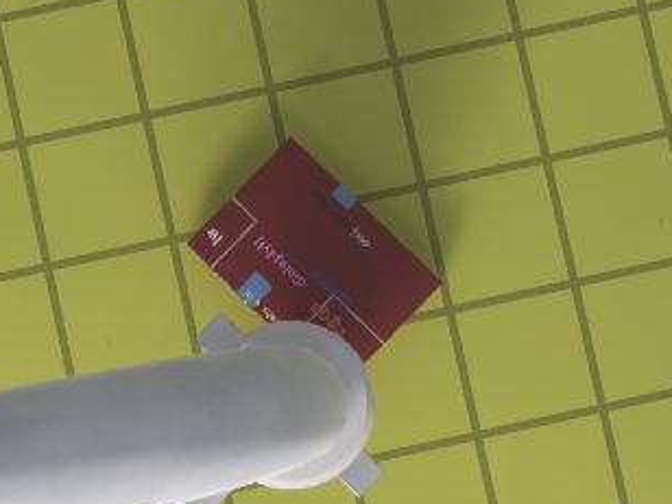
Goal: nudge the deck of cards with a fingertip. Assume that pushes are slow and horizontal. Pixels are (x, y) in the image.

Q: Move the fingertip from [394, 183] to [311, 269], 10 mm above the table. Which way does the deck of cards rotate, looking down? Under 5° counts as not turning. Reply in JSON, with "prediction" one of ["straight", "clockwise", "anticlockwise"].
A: {"prediction": "straight"}
